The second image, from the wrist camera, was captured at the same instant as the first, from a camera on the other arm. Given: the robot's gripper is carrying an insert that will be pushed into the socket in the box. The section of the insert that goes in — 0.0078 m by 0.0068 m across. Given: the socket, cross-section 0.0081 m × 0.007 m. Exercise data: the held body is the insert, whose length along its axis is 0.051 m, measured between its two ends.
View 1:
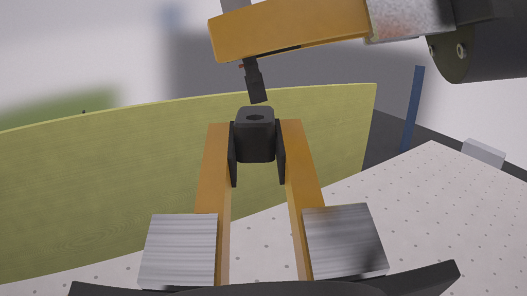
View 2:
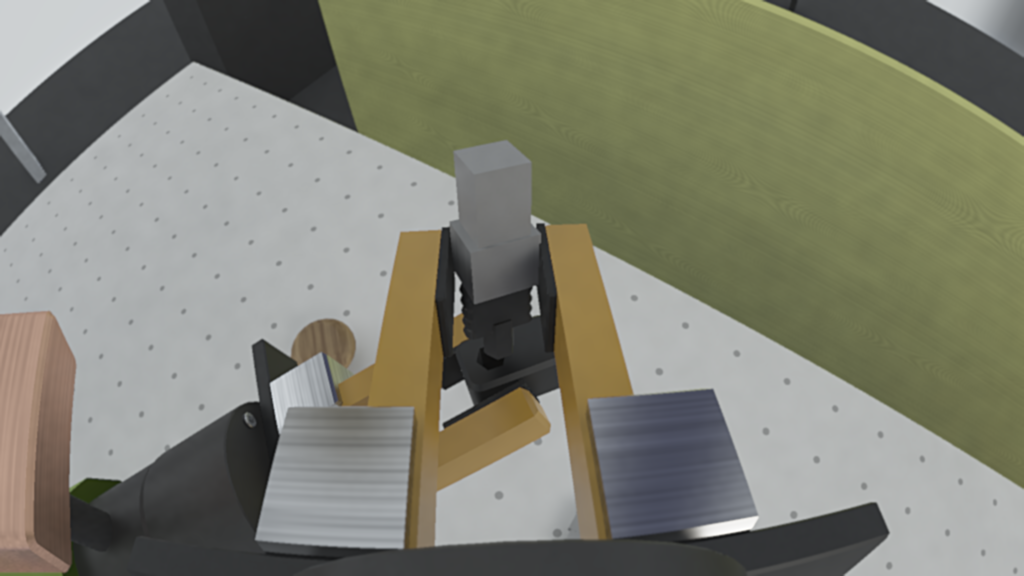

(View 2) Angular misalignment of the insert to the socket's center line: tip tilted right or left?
Left
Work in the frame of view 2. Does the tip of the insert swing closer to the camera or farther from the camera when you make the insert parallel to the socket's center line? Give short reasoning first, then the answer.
If it were straight, the insert would be seen about 31° from end-on
It's seen about 44° from end-on
Its rear end leans 44 - 31 = 13° farther from the camera, so its tip points closer to the camera
=> Farther
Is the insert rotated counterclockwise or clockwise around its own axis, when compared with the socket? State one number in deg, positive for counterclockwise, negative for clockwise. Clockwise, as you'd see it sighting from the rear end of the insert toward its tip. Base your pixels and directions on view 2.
5
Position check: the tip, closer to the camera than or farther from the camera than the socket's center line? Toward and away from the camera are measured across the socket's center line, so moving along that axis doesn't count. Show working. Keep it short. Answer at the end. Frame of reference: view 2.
View 2: tip at (499, 348), socket at (491, 356)
View 1: tip at (259, 102), socket at (255, 117)
Let g be the gap along the axis, d the offset away from view 2's camera, and s the offset to the right in view 2
s ≈ 2.4 mm
In view 2 it looks 1.6 mm out along the axis: 0.5 g + 0.86 d - 0.01 s = 1.6
In view 1 it looks 6.0 mm out along the axis: 0.95 g + 0.06 d + 0.3 s = 6.0
Solving: g = 5.6 mm, d = -1.4 mm
=> Closer
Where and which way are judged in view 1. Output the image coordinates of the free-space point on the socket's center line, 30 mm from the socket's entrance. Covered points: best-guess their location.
(252, 40)
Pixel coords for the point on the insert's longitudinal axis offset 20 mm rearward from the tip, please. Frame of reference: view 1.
(247, 53)
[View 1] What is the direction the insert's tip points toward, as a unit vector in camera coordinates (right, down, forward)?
[0.22, 0.94, 0.27]
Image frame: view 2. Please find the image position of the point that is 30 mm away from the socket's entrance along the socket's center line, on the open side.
(475, 286)
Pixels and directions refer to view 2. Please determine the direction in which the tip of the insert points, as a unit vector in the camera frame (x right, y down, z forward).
[0.01, 0.77, 0.64]
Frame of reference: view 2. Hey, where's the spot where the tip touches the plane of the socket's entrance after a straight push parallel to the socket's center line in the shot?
(501, 359)
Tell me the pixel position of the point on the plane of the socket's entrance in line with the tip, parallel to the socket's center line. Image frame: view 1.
(259, 115)
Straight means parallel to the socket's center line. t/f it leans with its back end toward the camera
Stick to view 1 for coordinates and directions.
false
